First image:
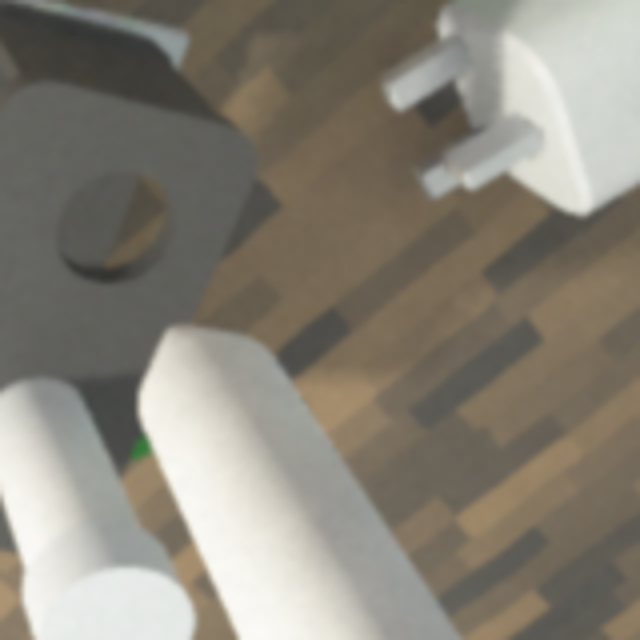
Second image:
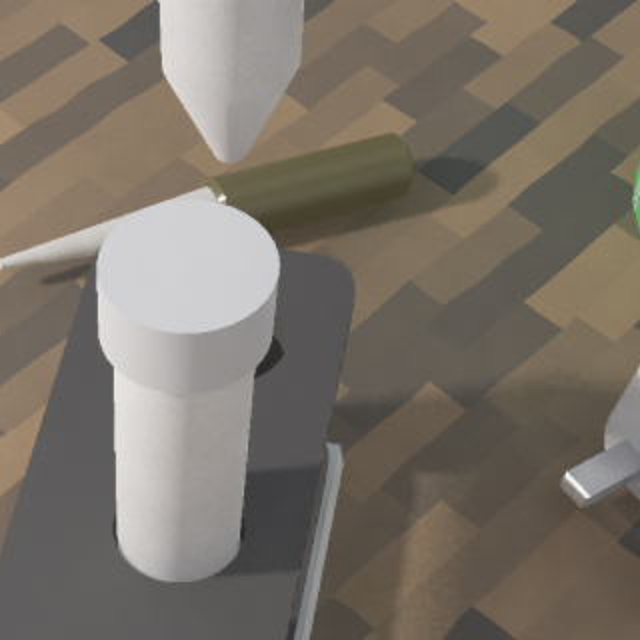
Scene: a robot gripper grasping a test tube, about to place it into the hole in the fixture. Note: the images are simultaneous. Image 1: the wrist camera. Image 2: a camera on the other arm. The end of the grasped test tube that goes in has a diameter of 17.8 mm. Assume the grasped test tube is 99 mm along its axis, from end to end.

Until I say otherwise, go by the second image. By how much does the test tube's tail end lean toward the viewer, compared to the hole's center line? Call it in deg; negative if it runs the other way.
-1
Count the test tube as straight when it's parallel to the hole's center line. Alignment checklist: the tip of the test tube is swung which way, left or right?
right
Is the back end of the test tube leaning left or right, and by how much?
Left, 2°
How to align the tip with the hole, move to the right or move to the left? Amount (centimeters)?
right, 0.10 cm
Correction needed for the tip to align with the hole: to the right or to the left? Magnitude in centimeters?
right, 0.10 cm
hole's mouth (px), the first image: (116, 228)
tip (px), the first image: (179, 340)
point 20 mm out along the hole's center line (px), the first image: (150, 282)
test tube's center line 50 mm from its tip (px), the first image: (296, 550)
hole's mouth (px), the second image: (226, 336)
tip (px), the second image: (230, 151)
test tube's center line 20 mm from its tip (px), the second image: (231, 32)
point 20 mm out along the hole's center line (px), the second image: (232, 246)
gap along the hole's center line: 3.85 cm
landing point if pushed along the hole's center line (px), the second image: (219, 336)
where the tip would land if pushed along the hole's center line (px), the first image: (110, 228)
